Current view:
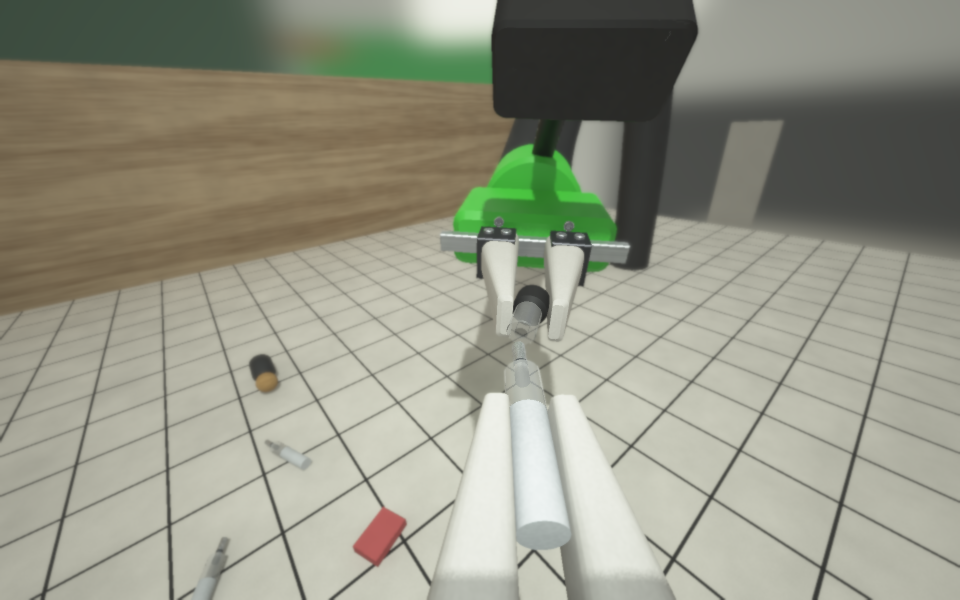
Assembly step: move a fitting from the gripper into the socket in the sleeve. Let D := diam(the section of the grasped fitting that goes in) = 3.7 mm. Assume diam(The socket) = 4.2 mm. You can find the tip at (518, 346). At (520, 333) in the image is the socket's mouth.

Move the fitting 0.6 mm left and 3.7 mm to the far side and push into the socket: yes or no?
No. Tilt the fitting's back end 16.3° left and 3.9° to the far side, pivoting on its tip. Then make that move, and push it straight in.
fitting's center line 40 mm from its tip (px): (535, 480)
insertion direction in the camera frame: [0.30, -0.48, 0.82]
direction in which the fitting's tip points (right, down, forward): [0.01, -0.50, 0.87]
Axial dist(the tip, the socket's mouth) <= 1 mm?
no
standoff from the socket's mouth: 11.3 mm
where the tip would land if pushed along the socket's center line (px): (526, 324)
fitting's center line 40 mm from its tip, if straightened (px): (473, 470)
